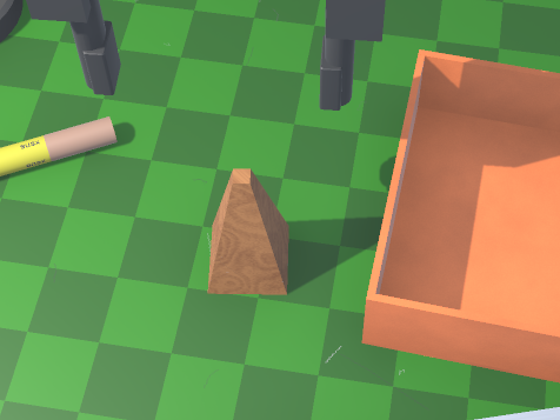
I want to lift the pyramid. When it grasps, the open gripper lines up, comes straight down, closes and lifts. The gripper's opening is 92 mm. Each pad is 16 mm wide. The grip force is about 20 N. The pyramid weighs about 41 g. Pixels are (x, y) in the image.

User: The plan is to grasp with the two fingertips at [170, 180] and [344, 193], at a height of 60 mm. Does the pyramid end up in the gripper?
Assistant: Yes
